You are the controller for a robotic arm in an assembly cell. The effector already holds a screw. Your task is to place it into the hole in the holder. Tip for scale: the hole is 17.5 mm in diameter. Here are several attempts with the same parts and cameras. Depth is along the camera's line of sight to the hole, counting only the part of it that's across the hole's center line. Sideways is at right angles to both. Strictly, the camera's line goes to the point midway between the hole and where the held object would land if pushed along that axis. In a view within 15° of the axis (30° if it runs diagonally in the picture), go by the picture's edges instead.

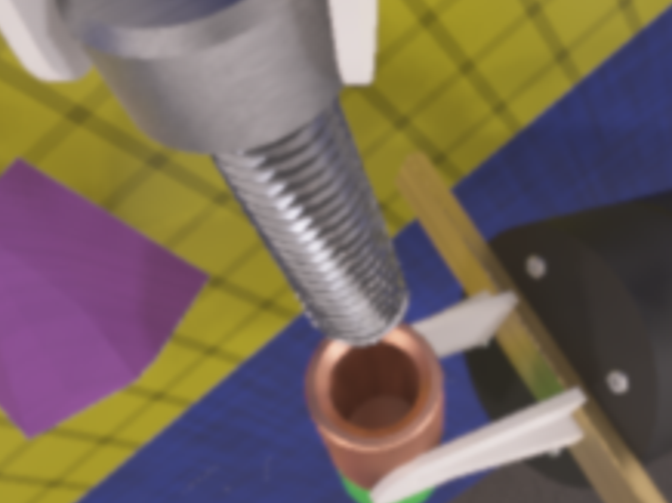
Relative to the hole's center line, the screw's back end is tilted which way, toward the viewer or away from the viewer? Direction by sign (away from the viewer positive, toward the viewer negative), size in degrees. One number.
6

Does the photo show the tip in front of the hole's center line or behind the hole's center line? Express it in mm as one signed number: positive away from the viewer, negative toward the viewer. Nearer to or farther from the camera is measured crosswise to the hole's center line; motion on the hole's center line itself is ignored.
3.5

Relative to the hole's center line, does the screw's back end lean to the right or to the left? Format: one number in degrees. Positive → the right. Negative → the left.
-7
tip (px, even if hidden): (360, 301)
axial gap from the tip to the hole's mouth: 28.2 mm

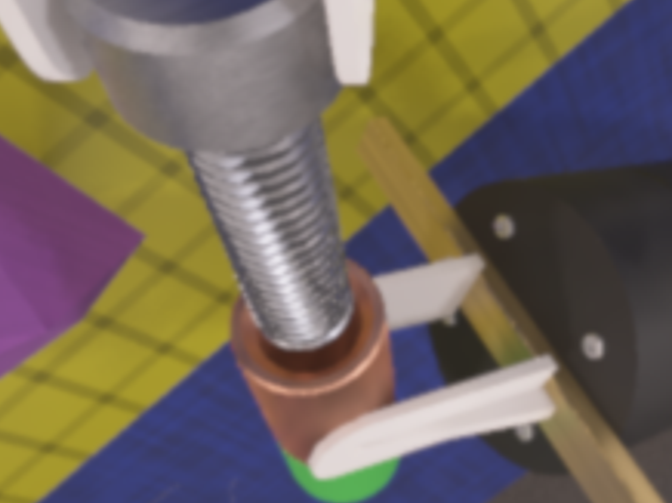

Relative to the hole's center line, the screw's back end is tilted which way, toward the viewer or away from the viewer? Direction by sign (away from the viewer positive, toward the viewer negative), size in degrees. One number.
0

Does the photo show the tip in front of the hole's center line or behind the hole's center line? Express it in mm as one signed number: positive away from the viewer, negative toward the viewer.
0.0

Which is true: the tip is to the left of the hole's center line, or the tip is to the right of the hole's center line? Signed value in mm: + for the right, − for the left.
0.0

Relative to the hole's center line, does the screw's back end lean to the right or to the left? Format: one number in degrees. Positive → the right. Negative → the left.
0
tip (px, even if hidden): (303, 305)
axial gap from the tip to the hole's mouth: 4.6 mm

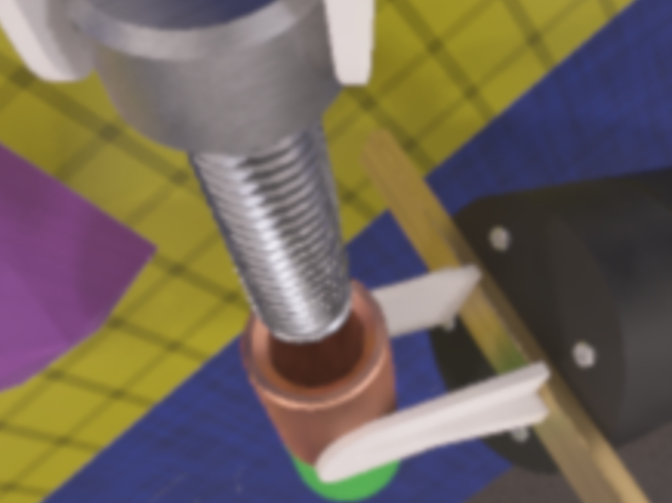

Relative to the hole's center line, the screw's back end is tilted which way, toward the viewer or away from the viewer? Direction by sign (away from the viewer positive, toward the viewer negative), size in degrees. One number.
0

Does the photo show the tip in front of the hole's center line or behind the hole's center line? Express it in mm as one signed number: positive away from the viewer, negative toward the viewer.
0.1

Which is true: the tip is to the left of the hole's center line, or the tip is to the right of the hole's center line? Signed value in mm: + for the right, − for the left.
0.2

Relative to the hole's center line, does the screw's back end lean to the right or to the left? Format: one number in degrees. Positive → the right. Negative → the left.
0
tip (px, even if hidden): (304, 297)
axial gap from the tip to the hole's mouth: 14.7 mm

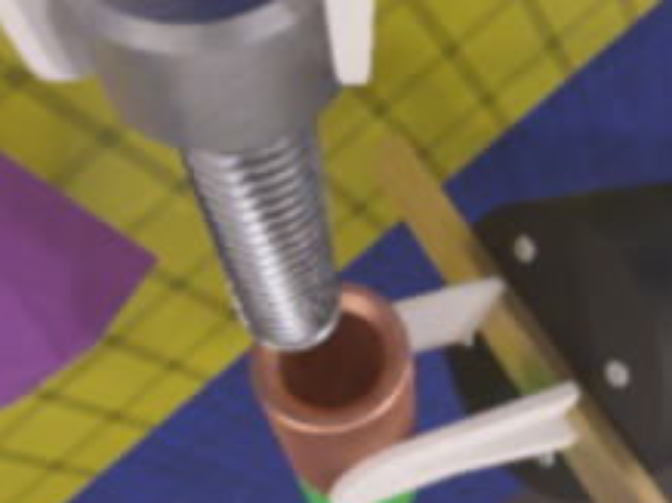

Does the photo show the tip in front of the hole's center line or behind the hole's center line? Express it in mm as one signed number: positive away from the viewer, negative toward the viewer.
7.5

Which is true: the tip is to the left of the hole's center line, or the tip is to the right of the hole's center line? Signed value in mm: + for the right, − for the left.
-3.7

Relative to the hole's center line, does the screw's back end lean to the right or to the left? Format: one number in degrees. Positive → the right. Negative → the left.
2
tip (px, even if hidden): (291, 306)
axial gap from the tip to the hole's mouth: 4.3 mm

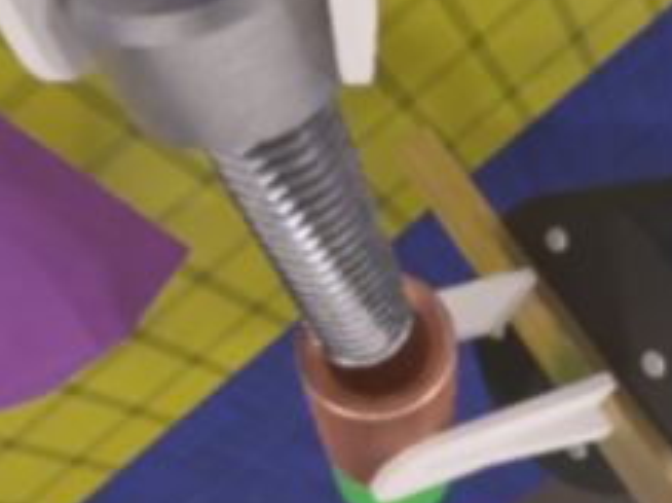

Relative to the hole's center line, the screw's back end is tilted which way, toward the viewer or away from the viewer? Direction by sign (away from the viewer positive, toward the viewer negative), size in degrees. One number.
5

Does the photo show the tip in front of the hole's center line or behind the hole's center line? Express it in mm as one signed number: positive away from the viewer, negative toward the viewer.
1.7

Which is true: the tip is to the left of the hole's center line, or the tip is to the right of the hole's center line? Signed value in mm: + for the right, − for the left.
-1.4

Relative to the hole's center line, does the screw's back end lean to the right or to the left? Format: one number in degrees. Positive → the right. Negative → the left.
-8
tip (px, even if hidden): (363, 322)
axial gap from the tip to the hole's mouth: 3.3 mm

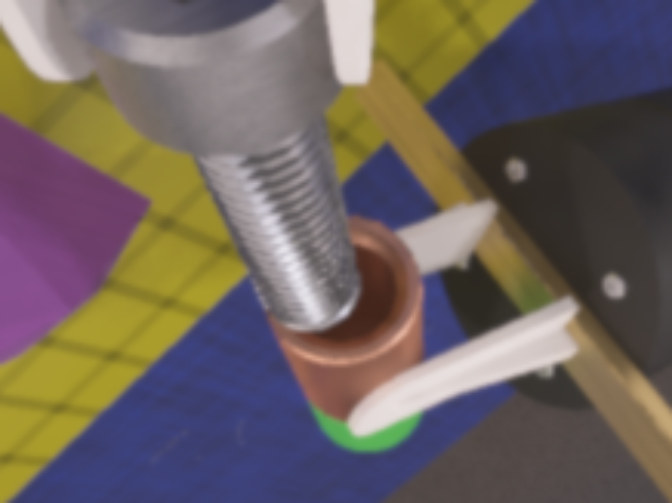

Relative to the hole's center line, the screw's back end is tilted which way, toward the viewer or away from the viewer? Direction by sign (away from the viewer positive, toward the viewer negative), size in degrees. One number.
3

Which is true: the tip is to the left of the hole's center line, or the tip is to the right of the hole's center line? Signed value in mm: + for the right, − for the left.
-4.8

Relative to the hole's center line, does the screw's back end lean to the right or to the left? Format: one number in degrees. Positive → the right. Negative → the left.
0
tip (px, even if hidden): (311, 286)
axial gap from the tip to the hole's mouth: 1.0 mm

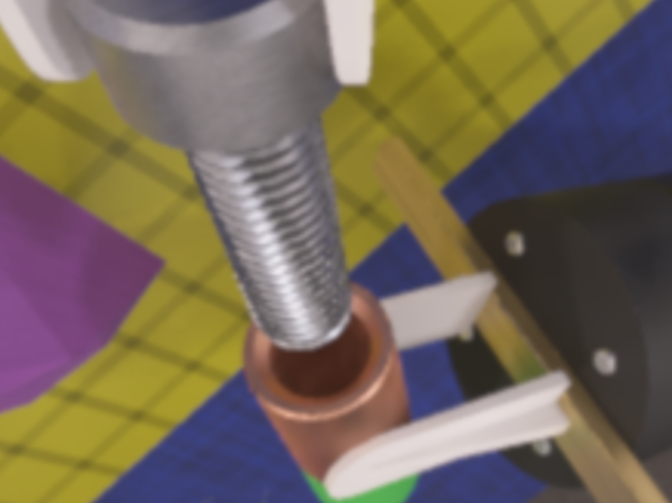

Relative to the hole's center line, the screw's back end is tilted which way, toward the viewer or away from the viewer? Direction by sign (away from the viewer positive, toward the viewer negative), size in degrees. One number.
-1

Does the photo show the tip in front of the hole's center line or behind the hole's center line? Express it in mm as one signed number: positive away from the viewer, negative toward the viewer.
2.0

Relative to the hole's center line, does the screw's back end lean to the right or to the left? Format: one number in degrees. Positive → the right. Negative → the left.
2
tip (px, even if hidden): (303, 305)
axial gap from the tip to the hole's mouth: 10.4 mm
